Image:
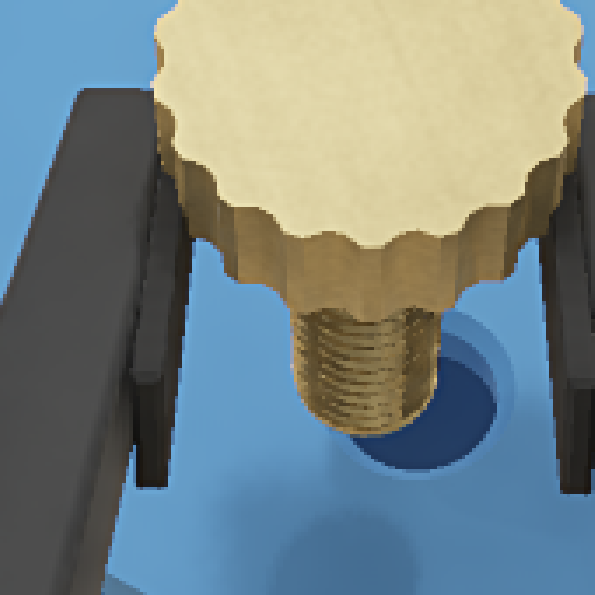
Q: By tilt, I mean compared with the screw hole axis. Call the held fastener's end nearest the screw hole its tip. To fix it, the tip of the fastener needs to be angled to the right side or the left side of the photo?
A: It needs to be angled to the right side.
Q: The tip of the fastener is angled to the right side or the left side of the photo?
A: It is angled to the left side.
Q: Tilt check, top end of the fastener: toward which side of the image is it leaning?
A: Right
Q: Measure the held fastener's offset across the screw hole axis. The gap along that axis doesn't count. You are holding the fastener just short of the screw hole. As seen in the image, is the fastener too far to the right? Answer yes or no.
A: No
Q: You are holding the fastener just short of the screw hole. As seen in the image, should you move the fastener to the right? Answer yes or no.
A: Yes
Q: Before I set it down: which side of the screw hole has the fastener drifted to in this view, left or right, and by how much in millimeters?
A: Left, 4.0 millimeters
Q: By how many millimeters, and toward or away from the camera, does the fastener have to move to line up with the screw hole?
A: 2.6 mm away from the camera.
